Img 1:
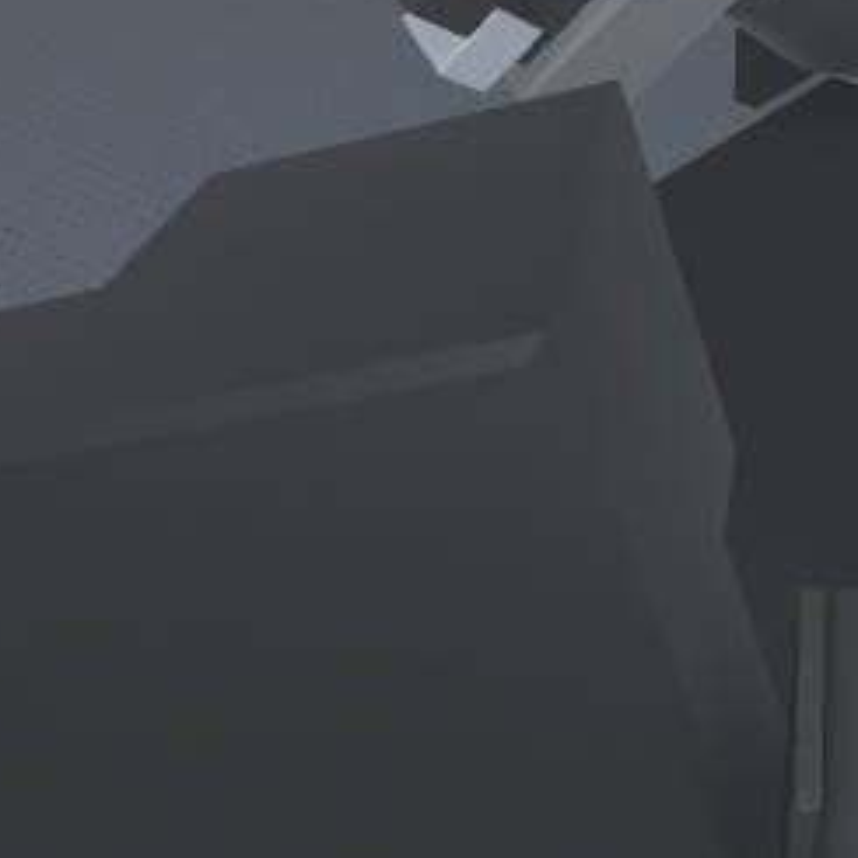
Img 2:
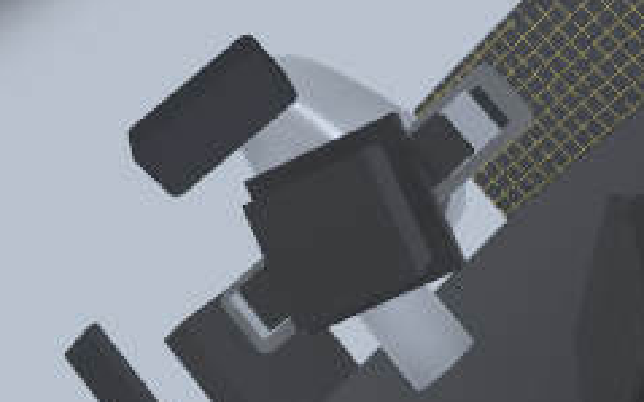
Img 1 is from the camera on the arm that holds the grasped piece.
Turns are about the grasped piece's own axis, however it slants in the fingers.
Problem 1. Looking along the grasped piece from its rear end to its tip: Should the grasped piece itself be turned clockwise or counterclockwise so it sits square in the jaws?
clockwise

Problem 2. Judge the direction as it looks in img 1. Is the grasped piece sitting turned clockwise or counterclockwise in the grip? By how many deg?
17° counterclockwise

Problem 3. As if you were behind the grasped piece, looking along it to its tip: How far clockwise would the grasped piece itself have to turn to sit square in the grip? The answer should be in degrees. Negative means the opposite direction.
+17

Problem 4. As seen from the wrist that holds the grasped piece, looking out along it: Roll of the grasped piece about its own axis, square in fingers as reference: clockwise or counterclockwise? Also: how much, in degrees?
17° counterclockwise
